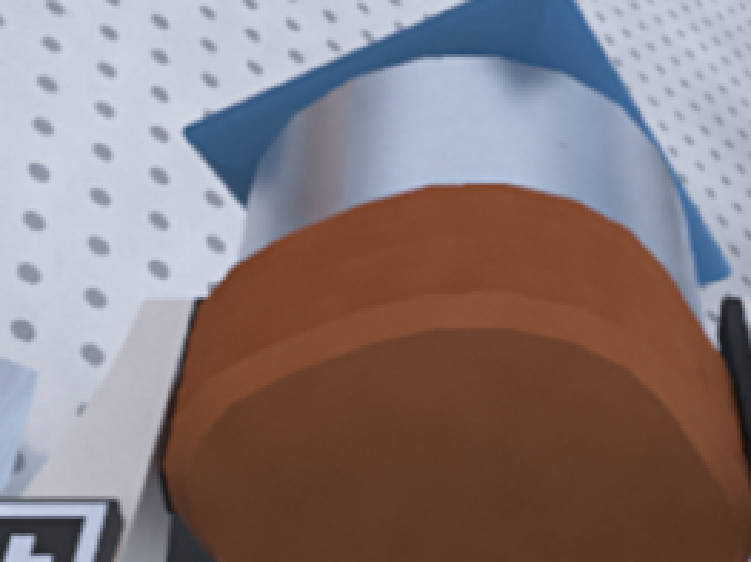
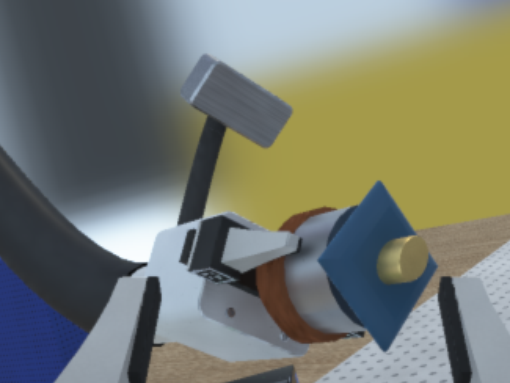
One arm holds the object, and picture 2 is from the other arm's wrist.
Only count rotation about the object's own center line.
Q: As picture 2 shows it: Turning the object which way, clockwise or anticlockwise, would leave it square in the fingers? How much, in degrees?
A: Anticlockwise, 28°
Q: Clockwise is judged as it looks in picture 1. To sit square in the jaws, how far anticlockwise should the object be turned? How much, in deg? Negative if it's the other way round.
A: -28
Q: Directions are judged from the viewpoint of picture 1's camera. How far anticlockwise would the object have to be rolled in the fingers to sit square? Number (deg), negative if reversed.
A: -28
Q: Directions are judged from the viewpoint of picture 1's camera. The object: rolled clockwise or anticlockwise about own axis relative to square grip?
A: Anticlockwise
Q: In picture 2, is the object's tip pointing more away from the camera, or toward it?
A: Toward
